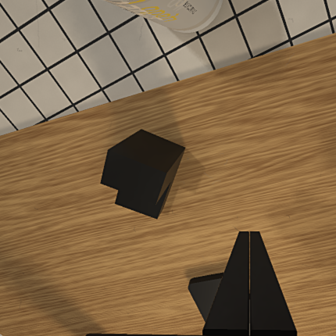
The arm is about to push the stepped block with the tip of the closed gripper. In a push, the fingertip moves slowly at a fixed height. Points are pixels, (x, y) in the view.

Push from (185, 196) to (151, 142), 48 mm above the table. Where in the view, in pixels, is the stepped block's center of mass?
(147, 172)

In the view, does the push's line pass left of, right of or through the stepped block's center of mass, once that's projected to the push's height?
Right of it

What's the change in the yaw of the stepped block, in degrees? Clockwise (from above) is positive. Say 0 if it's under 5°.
-27
